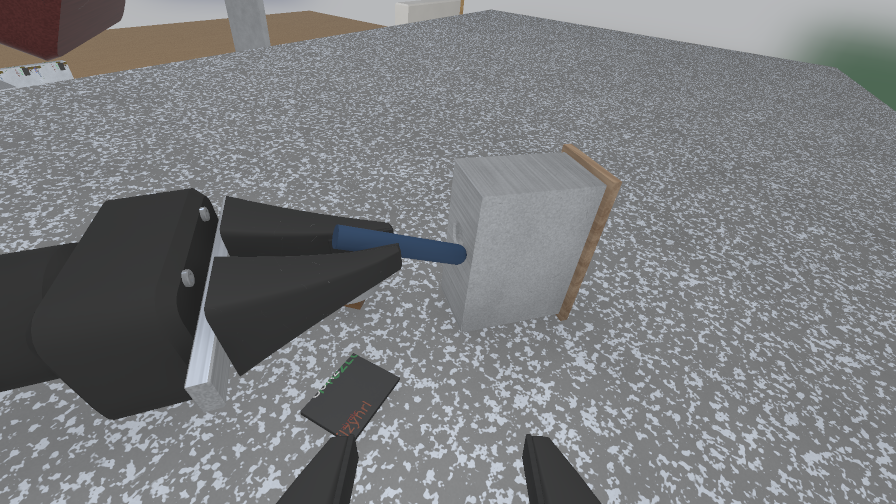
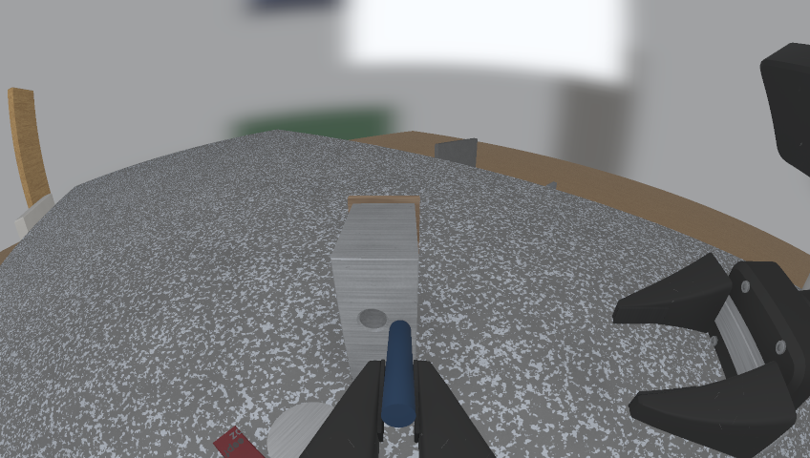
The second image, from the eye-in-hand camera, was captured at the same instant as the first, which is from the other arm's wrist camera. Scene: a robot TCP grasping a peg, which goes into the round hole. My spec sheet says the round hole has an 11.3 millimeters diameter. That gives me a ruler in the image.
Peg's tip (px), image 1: (465, 255)
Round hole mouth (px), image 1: (457, 235)
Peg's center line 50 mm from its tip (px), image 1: (346, 238)
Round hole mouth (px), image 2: (372, 320)
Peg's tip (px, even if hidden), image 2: (400, 326)
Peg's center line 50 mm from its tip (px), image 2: (398, 406)
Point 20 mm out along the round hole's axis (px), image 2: (368, 358)
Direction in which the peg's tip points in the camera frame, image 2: [-0.01, -0.13, 0.99]
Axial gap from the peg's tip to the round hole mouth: 0.4 mm
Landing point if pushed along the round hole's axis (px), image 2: (400, 325)
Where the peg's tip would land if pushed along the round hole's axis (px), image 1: (466, 255)
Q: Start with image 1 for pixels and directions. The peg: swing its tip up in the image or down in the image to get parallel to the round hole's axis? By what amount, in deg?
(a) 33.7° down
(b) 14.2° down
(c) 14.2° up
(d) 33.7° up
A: c
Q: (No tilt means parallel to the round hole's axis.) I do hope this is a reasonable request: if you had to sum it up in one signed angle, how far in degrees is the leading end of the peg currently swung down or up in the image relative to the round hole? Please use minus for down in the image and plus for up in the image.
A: -14.2°
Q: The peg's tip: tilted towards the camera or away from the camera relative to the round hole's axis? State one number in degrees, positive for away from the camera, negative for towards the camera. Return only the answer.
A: 12.3
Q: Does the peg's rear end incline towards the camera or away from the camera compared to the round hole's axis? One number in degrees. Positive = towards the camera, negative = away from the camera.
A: 12.3
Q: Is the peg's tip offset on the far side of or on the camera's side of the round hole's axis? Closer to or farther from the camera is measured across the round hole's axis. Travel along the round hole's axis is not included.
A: Camera's side
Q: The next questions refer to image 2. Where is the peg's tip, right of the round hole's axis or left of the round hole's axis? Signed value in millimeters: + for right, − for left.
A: 11.2
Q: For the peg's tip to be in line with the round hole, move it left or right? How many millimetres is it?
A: Left, 11.2 mm
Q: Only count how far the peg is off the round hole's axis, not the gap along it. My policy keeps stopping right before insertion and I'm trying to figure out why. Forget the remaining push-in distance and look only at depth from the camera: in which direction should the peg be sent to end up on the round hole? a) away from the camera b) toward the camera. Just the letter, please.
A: b
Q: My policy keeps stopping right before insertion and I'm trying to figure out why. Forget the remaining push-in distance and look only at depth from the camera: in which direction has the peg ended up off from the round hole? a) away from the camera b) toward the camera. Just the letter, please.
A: a
